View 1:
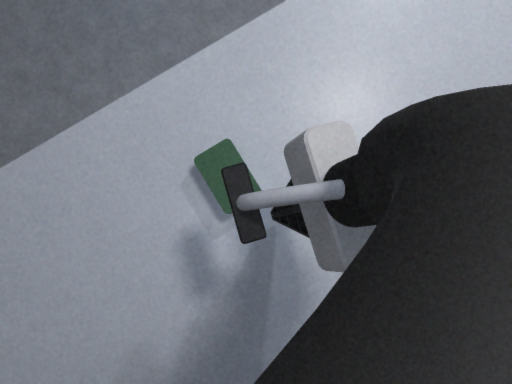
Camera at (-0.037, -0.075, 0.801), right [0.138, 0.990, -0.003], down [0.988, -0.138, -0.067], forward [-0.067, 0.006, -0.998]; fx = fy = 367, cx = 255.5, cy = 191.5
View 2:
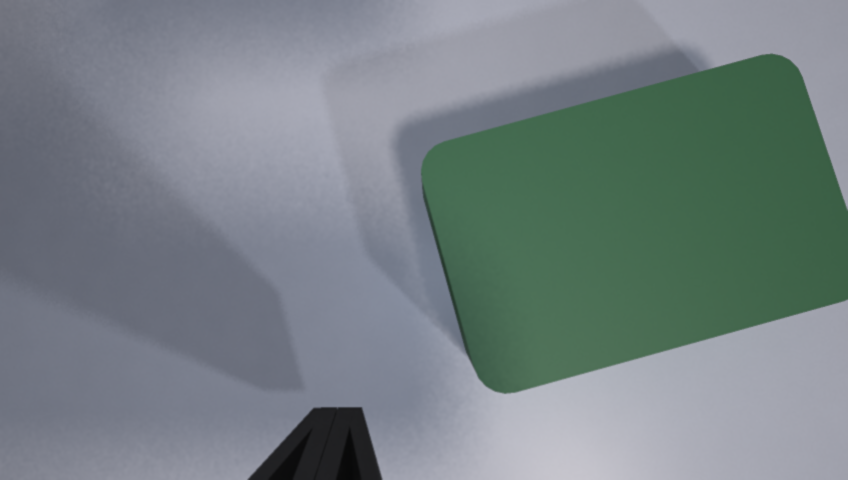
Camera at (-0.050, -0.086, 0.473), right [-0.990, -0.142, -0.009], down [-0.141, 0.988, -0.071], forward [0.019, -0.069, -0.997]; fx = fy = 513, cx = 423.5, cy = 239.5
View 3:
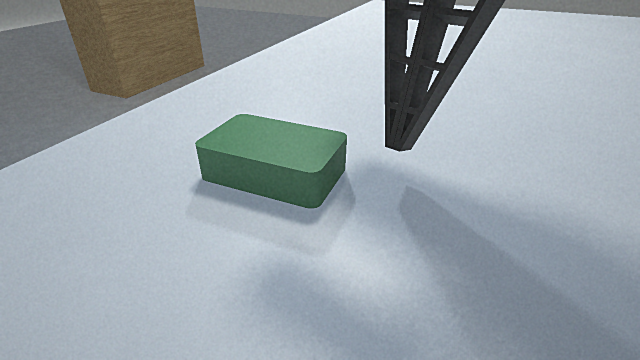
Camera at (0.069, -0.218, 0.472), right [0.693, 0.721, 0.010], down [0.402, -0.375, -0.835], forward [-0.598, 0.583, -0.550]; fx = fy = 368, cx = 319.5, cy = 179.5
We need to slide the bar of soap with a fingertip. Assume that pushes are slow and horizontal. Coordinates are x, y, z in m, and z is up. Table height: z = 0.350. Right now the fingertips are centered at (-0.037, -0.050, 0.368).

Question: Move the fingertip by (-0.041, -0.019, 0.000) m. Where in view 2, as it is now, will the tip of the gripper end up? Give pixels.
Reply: (554, 379)

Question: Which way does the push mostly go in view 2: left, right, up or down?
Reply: right

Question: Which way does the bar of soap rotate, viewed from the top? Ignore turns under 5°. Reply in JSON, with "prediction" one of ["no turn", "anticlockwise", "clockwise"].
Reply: {"prediction": "anticlockwise"}

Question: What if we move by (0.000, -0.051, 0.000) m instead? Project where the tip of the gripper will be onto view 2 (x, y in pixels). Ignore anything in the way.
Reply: (378, 194)
